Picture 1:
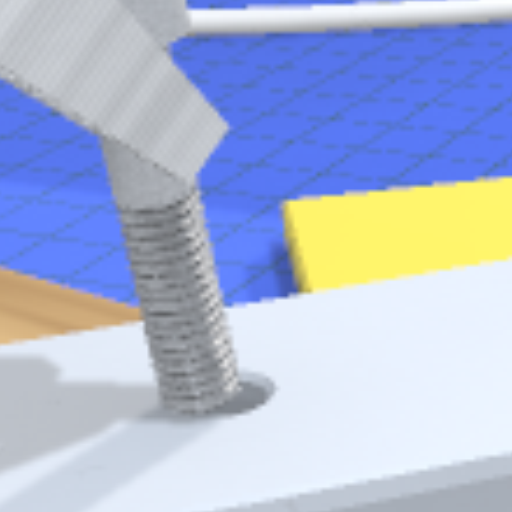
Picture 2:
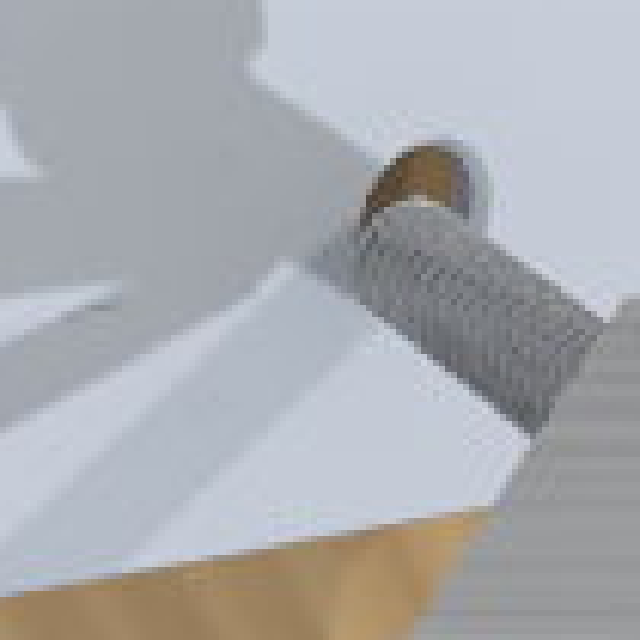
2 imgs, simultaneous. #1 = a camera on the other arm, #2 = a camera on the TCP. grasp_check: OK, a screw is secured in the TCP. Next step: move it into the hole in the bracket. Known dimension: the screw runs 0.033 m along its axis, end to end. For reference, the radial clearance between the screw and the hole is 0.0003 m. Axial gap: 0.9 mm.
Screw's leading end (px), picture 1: (201, 393)
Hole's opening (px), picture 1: (222, 393)
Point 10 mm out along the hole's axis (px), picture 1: (209, 265)
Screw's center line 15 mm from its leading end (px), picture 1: (158, 204)
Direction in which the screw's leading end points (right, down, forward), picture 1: [0.15, 0.91, 0.39]
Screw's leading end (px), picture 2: (403, 255)
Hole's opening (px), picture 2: (425, 218)
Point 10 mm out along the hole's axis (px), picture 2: (567, 298)
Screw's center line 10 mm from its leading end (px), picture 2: (525, 347)
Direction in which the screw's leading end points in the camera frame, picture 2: [-0.61, -0.47, 0.64]
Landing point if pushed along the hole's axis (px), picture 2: (391, 248)
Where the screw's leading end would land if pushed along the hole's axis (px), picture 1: (202, 405)

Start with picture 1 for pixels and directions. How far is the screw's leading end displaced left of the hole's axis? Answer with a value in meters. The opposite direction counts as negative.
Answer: 0.002

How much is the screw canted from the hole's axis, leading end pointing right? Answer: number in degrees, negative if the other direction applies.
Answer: 5.9

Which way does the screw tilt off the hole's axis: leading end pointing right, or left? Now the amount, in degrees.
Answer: Right, 5.9°

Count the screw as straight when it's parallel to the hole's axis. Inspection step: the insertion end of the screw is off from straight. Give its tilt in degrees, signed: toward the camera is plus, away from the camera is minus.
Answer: -2.9°

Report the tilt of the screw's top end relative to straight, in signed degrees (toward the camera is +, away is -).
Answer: +2.9°

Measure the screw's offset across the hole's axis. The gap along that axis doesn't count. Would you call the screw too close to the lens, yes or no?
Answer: Yes
